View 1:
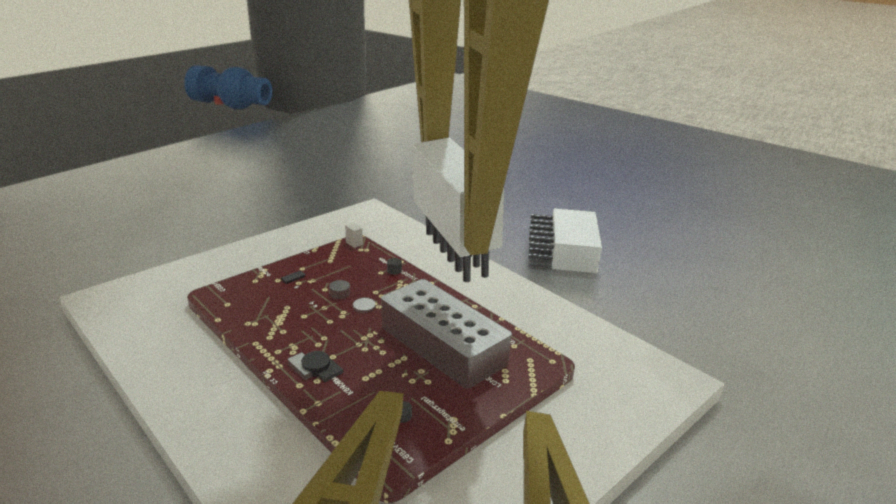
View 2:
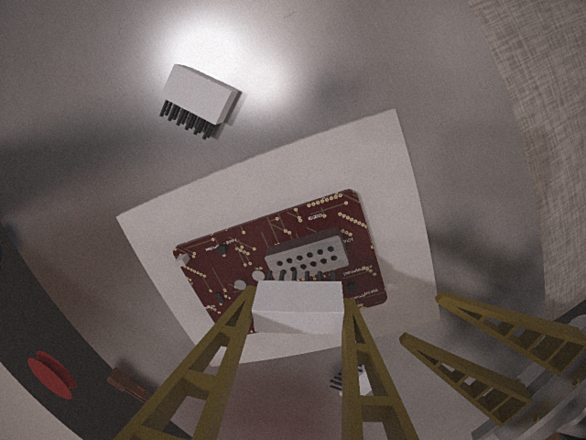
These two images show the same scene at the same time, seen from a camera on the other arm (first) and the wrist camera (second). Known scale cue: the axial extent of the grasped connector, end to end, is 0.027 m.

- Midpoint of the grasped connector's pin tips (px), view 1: [455, 253]
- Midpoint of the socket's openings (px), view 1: [444, 314]
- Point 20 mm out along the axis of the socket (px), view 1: [446, 252]
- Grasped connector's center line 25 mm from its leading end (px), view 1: [454, 168]
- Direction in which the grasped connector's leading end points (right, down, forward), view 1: [0.02, 0.85, 0.53]
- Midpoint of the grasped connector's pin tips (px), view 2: [301, 277]
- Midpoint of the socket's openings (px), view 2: [306, 261]
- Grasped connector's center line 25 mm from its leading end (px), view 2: [298, 320]
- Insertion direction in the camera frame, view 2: [0.10, -0.39, 0.91]
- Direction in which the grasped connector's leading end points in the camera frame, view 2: [0.06, -0.46, 0.89]
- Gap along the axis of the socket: 18.4 mm
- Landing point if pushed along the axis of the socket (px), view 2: [304, 255]
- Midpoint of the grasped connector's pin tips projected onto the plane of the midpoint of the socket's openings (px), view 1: [452, 310]
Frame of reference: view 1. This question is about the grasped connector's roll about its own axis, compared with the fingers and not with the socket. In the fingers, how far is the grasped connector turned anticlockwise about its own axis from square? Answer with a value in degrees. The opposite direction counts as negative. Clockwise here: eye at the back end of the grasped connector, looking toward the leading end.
6
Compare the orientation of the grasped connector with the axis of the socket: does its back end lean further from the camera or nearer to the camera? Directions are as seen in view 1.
Nearer
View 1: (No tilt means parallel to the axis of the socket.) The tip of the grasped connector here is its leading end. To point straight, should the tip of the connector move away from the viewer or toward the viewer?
toward
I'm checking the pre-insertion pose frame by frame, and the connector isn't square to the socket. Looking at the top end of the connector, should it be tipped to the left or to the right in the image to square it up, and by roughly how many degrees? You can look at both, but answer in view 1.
To the right, about 3°
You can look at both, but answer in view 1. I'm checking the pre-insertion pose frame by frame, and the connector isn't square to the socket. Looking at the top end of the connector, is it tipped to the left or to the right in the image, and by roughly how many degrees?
To the left, about 3°
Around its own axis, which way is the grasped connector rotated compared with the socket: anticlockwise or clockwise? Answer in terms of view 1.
Clockwise
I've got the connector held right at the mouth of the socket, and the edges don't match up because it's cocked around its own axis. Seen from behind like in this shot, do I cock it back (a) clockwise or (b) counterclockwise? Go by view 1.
b
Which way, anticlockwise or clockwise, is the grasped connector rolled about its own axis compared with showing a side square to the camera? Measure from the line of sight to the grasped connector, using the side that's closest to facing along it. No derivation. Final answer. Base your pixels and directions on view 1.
Anticlockwise
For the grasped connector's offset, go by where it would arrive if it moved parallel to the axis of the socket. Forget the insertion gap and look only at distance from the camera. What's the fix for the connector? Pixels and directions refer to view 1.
Move it toward the camera.
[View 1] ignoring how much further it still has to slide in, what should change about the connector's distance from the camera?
make it closer
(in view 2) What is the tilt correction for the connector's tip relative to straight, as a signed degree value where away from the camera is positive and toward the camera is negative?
+4°
